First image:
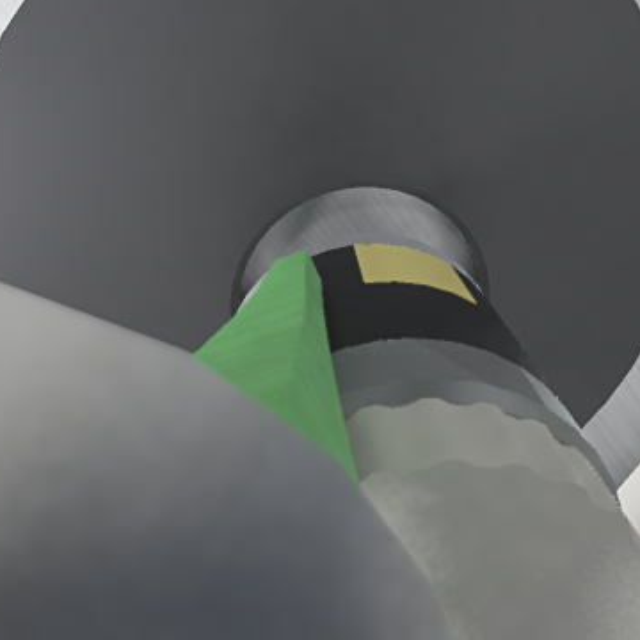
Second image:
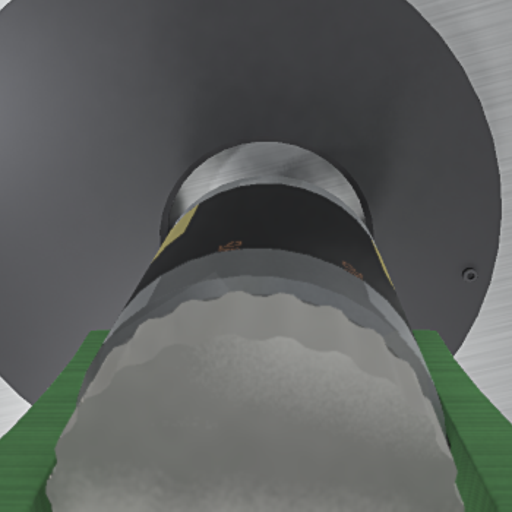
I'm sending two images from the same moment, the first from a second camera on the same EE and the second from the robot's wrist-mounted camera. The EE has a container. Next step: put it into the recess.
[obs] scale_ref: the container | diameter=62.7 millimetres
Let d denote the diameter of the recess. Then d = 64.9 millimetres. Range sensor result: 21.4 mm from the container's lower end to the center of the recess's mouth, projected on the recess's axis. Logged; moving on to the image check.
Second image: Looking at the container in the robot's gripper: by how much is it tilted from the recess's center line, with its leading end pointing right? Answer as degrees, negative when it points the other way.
1
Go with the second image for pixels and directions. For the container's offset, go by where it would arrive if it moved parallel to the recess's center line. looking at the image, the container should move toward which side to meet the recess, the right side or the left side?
the left side
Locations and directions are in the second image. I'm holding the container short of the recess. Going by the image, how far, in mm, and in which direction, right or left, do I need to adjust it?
1 mm, left
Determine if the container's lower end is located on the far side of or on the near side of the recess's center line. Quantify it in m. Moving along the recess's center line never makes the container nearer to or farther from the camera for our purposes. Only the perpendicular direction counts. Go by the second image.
0.003 m to the far side
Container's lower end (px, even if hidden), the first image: (363, 357)
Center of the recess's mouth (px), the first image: (363, 307)
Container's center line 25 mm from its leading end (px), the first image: (376, 419)
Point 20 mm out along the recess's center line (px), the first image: (373, 344)
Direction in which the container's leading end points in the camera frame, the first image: [-0.12, -0.27, 0.96]
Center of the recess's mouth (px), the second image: (266, 241)
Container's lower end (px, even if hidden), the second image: (269, 280)
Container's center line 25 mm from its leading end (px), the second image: (266, 327)
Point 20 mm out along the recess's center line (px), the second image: (265, 267)
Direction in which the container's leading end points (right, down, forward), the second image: [0.05, -0.22, 0.98]
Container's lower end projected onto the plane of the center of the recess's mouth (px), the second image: (270, 250)
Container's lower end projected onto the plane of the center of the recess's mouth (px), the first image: (353, 316)
